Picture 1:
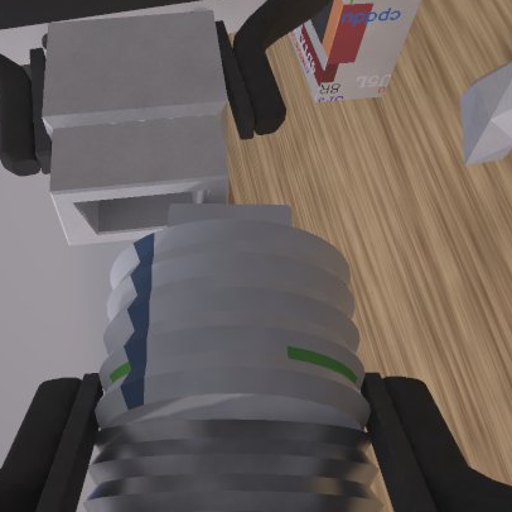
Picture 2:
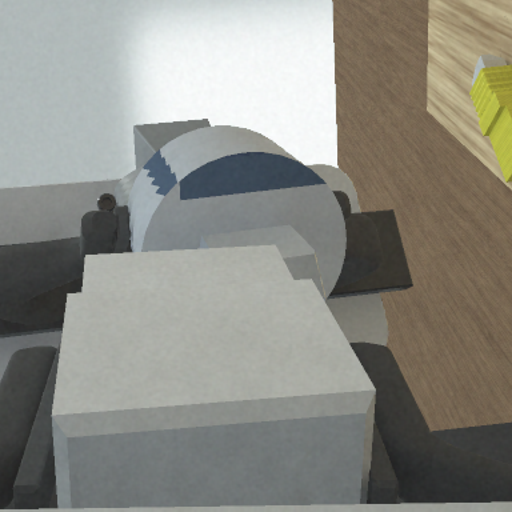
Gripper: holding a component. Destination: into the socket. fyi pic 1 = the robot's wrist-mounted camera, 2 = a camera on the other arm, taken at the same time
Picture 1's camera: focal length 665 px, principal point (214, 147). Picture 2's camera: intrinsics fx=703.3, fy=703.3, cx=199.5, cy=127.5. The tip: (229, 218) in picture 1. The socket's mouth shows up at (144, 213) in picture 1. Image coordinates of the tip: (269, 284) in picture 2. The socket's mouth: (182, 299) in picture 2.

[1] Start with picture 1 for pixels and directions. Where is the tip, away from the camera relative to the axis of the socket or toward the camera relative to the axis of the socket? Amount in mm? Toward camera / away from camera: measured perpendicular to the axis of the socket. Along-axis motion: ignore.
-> away, 0.6 mm
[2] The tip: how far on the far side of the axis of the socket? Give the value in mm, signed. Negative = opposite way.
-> +0.6
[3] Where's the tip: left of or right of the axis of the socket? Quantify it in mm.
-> right, 13.4 mm
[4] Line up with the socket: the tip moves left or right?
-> left
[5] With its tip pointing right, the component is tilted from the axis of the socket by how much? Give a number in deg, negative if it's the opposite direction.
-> +6.2
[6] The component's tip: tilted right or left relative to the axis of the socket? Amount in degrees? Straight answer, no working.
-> right, 6.2°
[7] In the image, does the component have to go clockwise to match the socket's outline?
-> No.
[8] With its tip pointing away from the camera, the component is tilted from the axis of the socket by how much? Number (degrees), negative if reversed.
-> +1.8
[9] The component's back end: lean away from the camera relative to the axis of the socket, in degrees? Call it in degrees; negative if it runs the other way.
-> -1.8
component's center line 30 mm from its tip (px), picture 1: (232, 409)
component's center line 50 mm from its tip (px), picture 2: (196, 184)
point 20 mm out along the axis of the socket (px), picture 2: (171, 242)
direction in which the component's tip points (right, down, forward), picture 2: [0.22, 0.22, -0.95]
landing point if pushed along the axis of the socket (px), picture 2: (272, 290)
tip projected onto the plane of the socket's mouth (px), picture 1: (227, 207)
